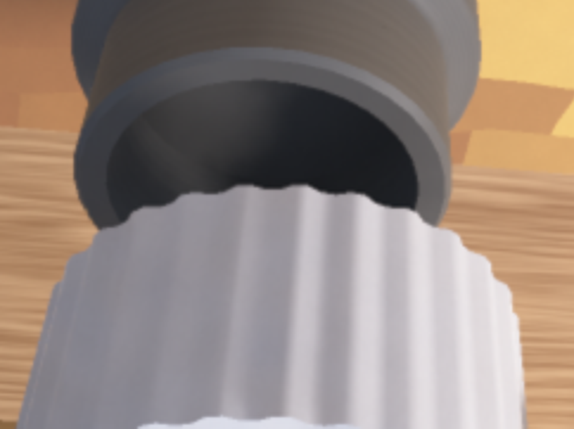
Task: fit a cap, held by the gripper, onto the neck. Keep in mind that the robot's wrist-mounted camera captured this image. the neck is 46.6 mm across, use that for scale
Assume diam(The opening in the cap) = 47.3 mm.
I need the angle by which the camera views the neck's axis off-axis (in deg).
52°
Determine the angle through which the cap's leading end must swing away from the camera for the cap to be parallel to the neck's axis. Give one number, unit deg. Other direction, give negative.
2
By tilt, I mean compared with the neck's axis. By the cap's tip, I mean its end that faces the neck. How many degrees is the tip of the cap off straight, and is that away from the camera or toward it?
2°, toward the camera
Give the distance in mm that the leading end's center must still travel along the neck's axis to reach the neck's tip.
14.9 mm
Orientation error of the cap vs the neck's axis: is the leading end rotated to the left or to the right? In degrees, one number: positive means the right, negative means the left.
0
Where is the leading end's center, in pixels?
[284, 334]
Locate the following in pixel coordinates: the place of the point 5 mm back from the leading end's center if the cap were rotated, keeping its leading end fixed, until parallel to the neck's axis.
[281, 378]
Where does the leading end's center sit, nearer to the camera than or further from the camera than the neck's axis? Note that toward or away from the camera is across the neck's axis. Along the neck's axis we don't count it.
further
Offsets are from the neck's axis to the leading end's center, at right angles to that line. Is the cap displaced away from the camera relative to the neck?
Yes
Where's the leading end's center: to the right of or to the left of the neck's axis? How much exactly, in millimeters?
right, 4.1 mm
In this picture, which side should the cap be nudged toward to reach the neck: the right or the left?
It should be nudged toward the left.
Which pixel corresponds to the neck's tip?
[262, 190]
